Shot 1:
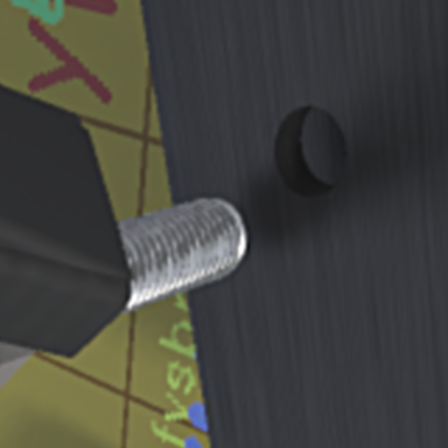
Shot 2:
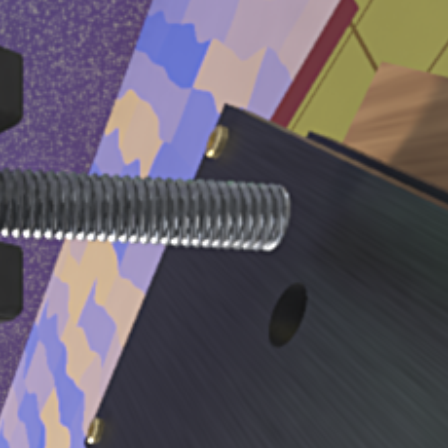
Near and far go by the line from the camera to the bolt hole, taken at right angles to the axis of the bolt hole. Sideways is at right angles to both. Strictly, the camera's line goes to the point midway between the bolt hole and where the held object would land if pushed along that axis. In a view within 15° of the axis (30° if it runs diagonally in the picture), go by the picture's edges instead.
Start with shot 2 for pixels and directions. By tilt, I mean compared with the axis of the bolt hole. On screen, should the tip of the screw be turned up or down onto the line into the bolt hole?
down
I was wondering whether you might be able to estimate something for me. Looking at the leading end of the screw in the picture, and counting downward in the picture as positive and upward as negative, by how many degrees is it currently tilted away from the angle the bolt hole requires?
-12°
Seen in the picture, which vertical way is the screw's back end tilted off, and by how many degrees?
Down, 12°
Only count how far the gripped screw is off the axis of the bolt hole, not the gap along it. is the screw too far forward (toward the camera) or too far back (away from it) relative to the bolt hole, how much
too far back, 4 mm
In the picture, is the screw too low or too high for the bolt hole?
It's too high in the picture.
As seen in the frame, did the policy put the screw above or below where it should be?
Above
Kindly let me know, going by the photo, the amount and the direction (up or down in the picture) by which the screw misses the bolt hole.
Up, 11 mm
